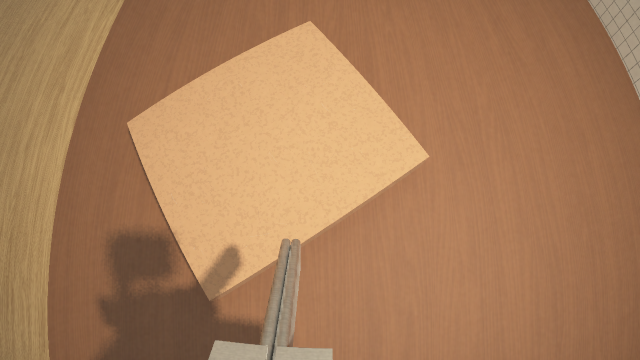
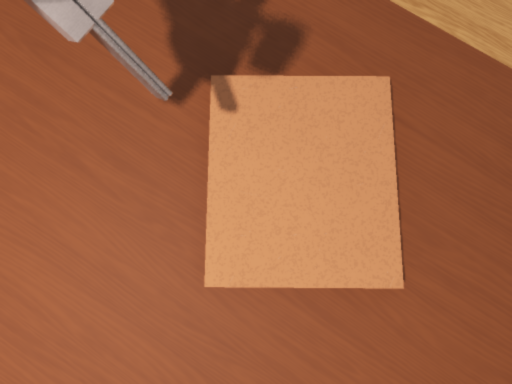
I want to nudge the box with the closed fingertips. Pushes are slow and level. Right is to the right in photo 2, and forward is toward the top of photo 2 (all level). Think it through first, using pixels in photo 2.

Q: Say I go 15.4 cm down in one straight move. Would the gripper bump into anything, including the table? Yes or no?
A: Path of the gripper's tip: [164, 95] to [202, 157]
Height above the table: 13.0 cm to -2.4 cm
After 12.5 cm, a finger hits the table at [195, 146].
Answer: Yes
